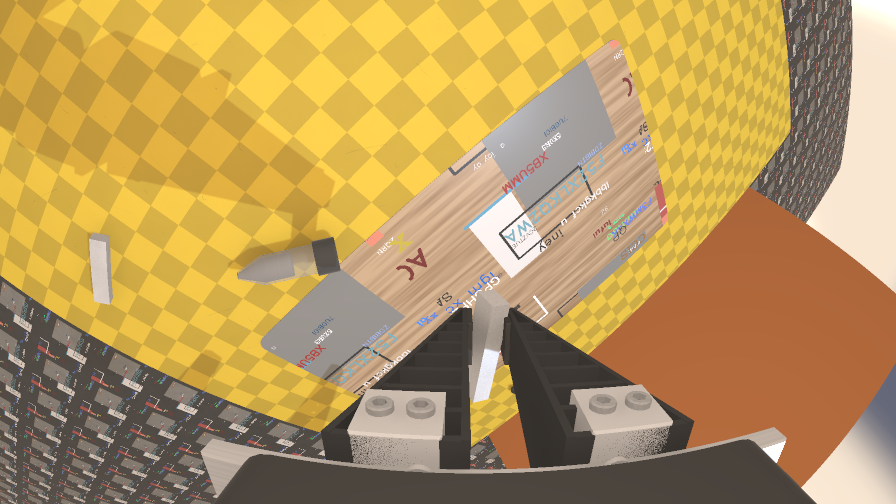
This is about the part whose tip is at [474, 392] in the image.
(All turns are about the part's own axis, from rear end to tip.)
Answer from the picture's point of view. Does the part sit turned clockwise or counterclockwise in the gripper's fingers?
Counterclockwise
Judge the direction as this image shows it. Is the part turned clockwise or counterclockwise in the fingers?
Counterclockwise
